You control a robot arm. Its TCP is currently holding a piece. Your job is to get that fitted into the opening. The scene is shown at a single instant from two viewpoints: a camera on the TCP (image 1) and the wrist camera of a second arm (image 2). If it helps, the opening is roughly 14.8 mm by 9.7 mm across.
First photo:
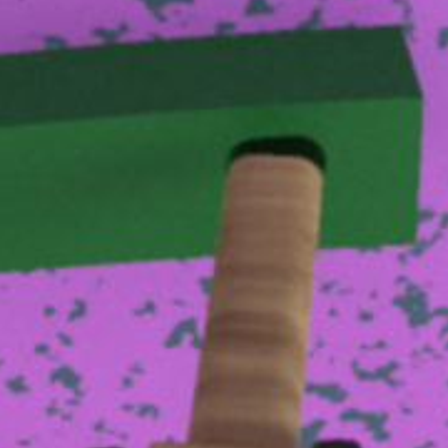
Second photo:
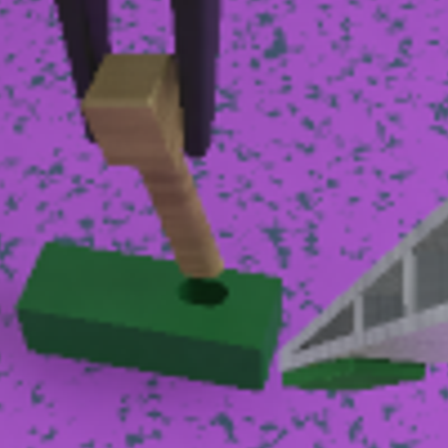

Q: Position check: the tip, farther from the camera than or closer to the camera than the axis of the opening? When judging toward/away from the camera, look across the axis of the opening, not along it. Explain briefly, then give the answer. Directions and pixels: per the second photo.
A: The second photo: tip at [202, 267], opening at [202, 291]
The first photo: tip at [275, 174], opening at [275, 164]
Let g be the gap along the axis, d the offset away from the second photo's camera, and s the offset to the right in the second photo
s ≈ 0.7 mm
In the second photo it looks 6.9 mm out along the axis: 0.64 g + 0.76 d = 6.9
In the first photo it looks 1.4 mm out along the axis: 0.58 g - 0.78 d - 0.21 s = 1.4
Solving: g = 7.0 mm, d = 3.2 mm
Answer: Farther

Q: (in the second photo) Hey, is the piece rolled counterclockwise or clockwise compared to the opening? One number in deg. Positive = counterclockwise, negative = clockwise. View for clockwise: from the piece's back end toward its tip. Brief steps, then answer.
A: Across its tip, its midline runs from [183, 265] to [221, 269]
Matched to the opening, that would run from [183, 266] to [221, 268]
So it's rolled about 2° clockwise
Answer: -2

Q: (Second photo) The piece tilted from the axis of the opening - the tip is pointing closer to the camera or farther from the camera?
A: Farther

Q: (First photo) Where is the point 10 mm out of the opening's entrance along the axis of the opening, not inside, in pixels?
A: [280, 206]

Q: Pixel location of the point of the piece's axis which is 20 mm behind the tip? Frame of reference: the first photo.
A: [262, 278]

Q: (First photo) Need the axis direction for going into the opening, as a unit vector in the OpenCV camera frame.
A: [0.00, -0.75, 0.66]

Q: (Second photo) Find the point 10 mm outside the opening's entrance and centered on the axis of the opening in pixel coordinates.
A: [200, 269]

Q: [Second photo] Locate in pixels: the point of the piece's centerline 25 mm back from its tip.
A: [180, 212]

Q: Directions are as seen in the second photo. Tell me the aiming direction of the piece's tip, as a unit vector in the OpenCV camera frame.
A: [0.23, 0.42, 0.88]

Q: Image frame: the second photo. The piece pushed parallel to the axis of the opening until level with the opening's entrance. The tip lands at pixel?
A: [203, 283]

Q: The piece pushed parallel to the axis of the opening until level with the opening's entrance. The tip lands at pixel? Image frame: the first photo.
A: [271, 146]

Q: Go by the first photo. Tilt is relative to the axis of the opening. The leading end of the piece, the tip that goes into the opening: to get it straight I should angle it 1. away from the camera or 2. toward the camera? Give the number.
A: 1

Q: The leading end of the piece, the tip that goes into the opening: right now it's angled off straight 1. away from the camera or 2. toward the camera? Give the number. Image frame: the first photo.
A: 2

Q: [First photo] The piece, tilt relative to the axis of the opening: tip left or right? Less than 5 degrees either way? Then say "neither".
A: Right

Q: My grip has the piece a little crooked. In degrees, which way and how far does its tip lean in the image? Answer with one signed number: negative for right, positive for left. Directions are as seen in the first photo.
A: -9°
